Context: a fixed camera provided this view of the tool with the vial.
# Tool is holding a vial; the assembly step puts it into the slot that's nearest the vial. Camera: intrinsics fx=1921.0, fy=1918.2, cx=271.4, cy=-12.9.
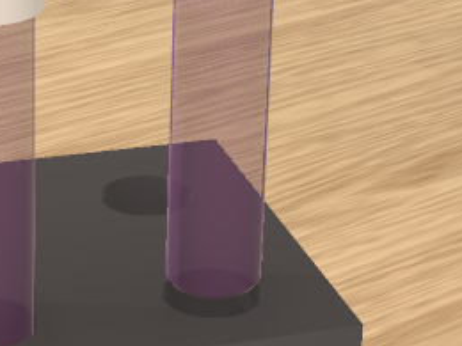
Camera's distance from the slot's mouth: 30.3 cm
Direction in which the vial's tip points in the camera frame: [-0.04, 0.94, 0.34]
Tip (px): (213, 278)
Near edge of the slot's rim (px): (210, 317)
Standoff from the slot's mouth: 3 mm
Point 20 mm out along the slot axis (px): (215, 176)
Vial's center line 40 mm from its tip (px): (222, 38)
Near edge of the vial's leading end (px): (212, 298)
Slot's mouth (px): (211, 292)
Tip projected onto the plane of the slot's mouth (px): (212, 293)
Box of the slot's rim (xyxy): [161, 268, 262, 317]
